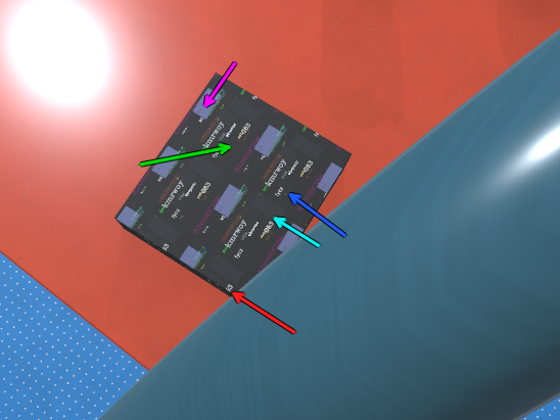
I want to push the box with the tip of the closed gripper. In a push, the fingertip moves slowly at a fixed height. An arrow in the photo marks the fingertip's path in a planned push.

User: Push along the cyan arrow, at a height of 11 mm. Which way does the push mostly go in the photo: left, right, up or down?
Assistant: left

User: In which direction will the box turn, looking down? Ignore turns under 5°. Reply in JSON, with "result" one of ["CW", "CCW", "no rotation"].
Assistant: {"result": "no rotation"}
